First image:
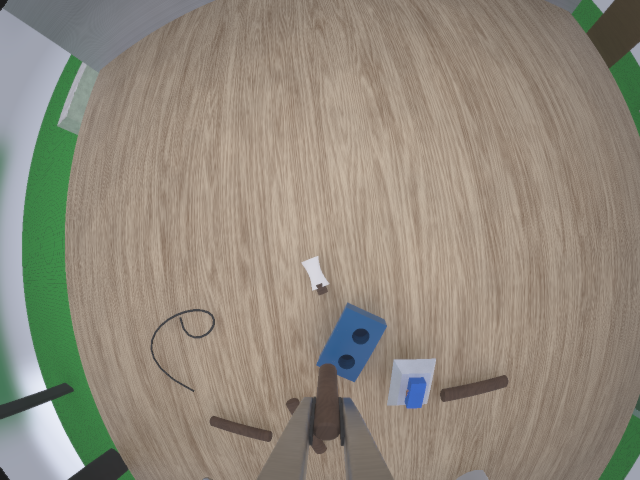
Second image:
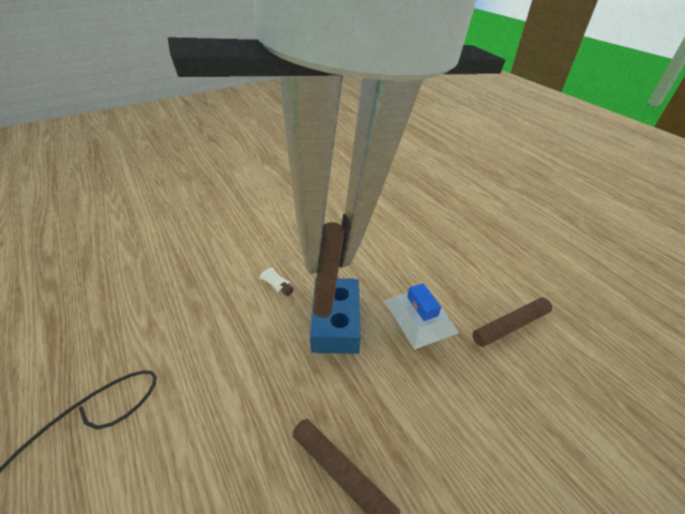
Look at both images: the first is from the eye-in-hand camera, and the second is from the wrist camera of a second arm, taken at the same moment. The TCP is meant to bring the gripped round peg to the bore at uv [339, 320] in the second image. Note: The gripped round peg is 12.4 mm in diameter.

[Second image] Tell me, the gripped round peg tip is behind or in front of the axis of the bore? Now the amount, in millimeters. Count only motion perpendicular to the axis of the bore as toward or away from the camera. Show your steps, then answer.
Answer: The second image: tip at [322, 311], bore at [339, 320]
The first image: tip at [327, 370], bore at [346, 361]
Let g be the gap along the axis, d the offset away from the second image's camera, and s the offset to the right in the second image
s ≈ -11.4 mm
In the second image it looks 5.4 mm out along the axis: 0.6 g + 0.8 d + 0.03 s = 5.4
In the first image it looks 7.3 mm out along the axis: 0.42 g - 0.86 d + 0.29 s = 7.3
Solving: g = 15.8 mm, d = -4.6 mm
So: In front, 4.6 mm
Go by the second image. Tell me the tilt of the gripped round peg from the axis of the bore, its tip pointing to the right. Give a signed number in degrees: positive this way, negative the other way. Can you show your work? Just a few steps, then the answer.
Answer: Tip at [322, 311]
50 mm back along its center line: [330, 252]
If it were straight, that would be at [320, 254]
The difference has a component of 9.7 px to the right
At about 1.82 px/mm, that's 9.7 / 1.82 = 5.3 mm
Its tail end leans asin(5.3 / 50) = 6° that way, so its tip points to the left
So: -6
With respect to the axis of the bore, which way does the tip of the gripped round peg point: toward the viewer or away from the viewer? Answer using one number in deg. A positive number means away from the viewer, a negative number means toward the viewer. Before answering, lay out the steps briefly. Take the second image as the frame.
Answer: Tip at [322, 311]
50 mm back along its center line: [330, 252]
If it were straight, that would be at [320, 254]
The difference has a component of 1.9 px away from the viewer
At about 1.24 px/mm, that's 1.9 / 1.24 = 1.5 mm
Its tail end leans asin(1.5 / 50) = 2° that way, so its tip points toward the viewer
So: -2
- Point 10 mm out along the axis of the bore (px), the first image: [345, 367]
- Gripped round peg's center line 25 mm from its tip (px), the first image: [327, 388]
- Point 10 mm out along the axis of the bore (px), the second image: [339, 311]
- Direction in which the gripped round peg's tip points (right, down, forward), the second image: [-0.12, 0.75, 0.65]
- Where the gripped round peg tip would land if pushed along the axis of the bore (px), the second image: [322, 326]
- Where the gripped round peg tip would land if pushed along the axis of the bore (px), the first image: [330, 361]
